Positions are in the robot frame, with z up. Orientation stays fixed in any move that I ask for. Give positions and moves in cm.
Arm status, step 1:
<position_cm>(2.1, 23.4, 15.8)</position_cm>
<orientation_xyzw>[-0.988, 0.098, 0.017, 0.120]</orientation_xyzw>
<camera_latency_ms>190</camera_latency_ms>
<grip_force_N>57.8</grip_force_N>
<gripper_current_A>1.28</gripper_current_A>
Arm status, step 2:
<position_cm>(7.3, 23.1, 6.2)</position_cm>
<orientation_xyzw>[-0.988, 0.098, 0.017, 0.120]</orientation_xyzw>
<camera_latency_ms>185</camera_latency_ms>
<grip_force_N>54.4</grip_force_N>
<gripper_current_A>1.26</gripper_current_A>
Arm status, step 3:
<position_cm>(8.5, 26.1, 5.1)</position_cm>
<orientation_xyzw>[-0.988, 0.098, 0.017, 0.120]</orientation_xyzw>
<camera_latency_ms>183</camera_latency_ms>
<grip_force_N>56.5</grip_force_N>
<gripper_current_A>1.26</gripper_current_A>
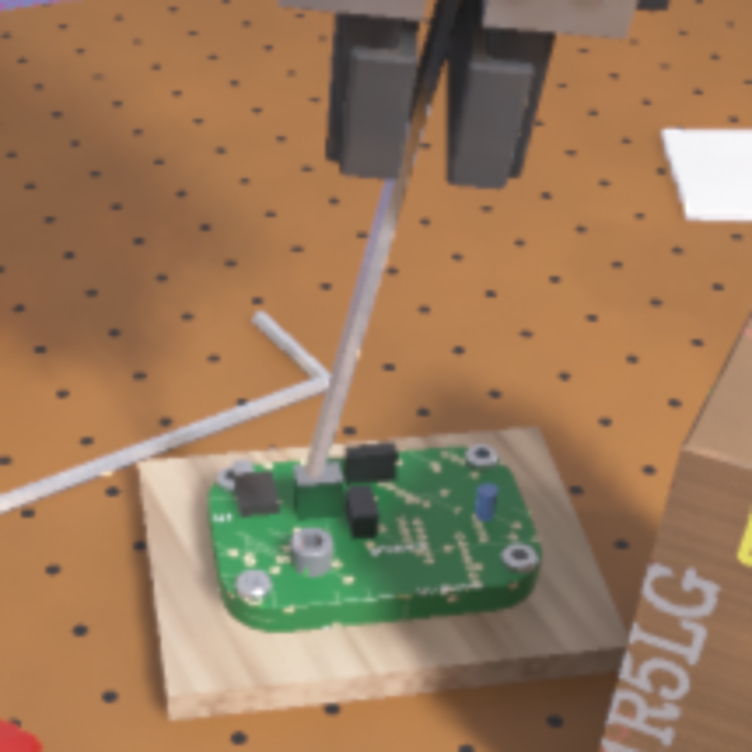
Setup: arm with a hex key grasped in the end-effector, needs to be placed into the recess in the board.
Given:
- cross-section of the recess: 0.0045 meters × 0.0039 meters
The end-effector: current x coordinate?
8.5 cm
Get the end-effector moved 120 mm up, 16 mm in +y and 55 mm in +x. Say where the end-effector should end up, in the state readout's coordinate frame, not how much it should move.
(14.0, 27.7, 17.1)
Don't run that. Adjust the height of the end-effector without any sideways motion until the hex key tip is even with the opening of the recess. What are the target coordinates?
(8.5, 26.1, 3.5)
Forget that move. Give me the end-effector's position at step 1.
(2.1, 23.4, 15.8)
